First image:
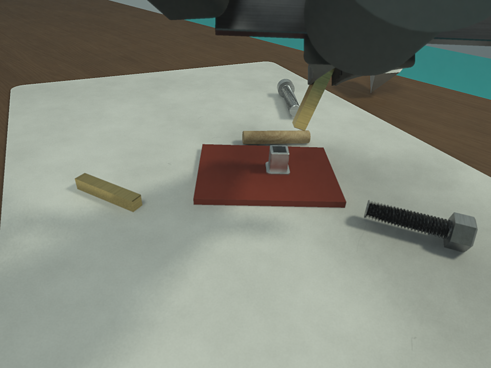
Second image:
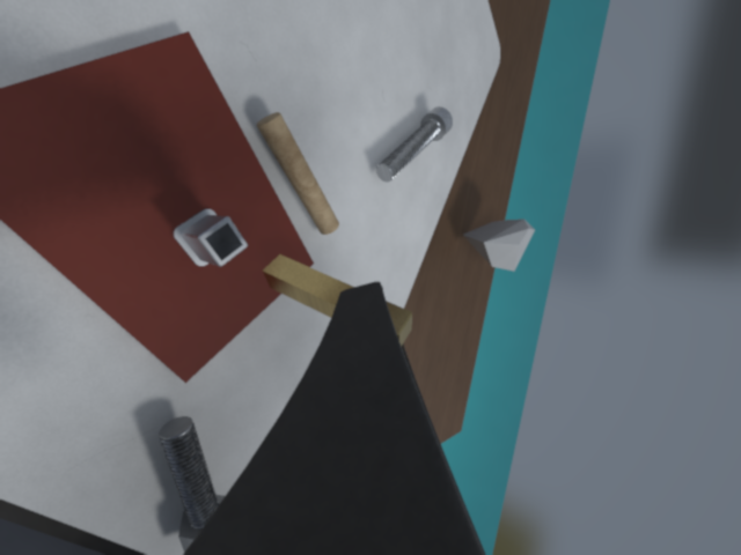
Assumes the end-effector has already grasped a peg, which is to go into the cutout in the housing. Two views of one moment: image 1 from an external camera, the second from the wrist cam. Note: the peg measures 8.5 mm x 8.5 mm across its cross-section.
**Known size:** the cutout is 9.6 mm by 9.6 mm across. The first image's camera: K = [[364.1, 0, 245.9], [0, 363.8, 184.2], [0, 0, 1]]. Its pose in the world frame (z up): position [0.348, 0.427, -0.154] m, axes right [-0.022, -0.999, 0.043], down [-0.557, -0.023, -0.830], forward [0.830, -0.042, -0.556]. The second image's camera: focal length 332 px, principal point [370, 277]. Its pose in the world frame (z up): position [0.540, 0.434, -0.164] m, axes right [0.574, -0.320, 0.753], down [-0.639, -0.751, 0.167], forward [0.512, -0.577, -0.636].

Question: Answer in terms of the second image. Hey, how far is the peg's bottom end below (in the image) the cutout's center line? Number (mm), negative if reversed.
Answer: 5.7

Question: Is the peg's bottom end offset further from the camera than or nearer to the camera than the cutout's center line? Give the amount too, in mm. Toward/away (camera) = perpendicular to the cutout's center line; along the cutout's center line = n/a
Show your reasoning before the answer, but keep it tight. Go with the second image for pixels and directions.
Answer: The second image: leading end at [274, 270], cutout at [224, 241]
The first image: leading end at [298, 127], cutout at [279, 149]
Let g be the gap along the axis, d the offset away from the second image's camera, and s the offset downward in the second image
s ≈ 5.7 mm
In the second image it looks 16.8 mm out along the axis: 0.44 g + 0.9 d - 0.05 s = 16.8
In the first image it looks 16.6 mm out along the axis: 0.88 g + 0.35 d - 0.31 s = 16.6
Solving: g = 16.5 mm, d = 10.9 mm
Answer: Further, 10.9 mm

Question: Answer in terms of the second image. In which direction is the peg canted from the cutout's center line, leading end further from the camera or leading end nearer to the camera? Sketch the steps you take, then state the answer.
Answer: If it were straight, the peg would be seen about 35° from end-on
It's seen about 52° from end-on
Its back end leans 52 - 35 = 17° further from the camera, so its leading end points nearer to the camera
Answer: Nearer

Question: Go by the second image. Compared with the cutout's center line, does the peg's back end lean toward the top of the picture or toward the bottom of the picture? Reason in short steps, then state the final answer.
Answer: Leading end at [274, 270]
50 mm back along its center line: [404, 331]
If it were straight, that would be at [390, 302]
The difference has a component of 28.7 px toward the bottom of the picture
At about 3.8 px/mm, that's 28.7 / 3.8 = 7.6 mm
Its back end leans asin(7.6 / 50) = 9° that way, so its leading end points toward the top of the picture
Answer: Down

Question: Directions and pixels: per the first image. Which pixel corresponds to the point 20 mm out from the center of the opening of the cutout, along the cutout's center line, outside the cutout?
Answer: [282, 123]

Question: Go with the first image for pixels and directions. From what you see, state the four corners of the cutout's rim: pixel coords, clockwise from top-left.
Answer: [272, 146], [285, 146], [286, 152], [273, 152]

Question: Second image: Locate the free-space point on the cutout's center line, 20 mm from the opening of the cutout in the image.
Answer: [255, 248]

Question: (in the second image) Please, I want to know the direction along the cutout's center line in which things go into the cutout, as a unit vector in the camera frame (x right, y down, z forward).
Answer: [-0.75, -0.17, 0.64]

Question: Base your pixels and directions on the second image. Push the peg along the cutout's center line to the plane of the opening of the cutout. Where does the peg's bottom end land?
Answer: [248, 263]

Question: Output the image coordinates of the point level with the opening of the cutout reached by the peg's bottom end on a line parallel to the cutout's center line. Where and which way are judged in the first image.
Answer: [295, 148]
